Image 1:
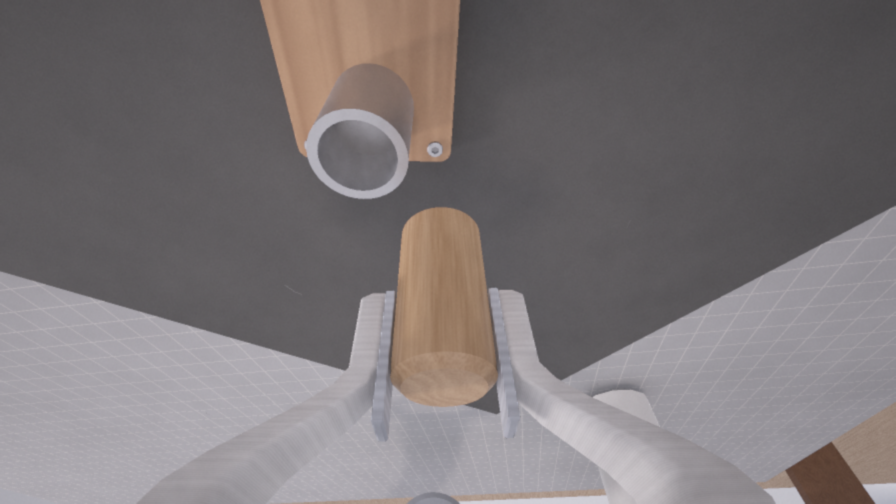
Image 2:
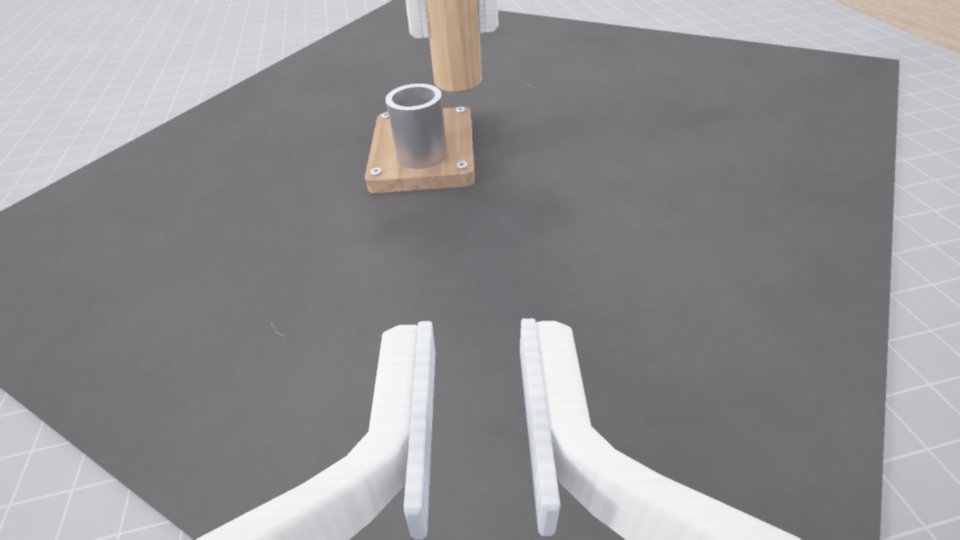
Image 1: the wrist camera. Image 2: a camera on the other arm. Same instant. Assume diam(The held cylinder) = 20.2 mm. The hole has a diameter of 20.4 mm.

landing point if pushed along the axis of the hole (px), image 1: (440, 206)
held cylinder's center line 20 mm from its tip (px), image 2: (454, 37)
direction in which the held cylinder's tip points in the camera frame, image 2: [0.06, 0.72, 0.69]
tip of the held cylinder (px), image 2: (458, 84)

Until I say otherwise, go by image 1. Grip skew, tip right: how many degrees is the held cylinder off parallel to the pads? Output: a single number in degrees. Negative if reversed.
0.2
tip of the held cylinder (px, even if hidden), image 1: (440, 232)

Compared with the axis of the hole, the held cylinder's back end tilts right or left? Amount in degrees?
0.7 degrees right

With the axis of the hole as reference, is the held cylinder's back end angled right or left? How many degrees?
0.7 degrees right
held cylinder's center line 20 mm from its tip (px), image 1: (442, 292)
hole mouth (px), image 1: (358, 158)
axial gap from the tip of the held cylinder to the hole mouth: 11 mm
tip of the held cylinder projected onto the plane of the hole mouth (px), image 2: (460, 108)

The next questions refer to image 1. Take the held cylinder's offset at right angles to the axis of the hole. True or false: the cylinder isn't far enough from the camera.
False

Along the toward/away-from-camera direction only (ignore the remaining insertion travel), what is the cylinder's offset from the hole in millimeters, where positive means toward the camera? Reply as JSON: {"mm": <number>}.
{"mm": -12}
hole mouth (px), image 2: (413, 96)
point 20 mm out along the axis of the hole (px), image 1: (343, 206)
